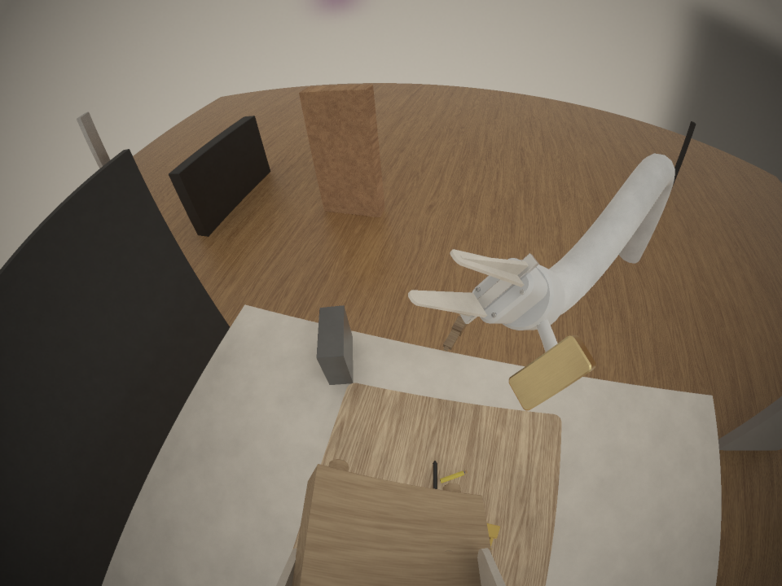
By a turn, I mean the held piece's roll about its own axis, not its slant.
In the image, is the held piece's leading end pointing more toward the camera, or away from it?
away
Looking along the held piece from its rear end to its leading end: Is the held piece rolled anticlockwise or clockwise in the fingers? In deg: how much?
clockwise, 24 deg
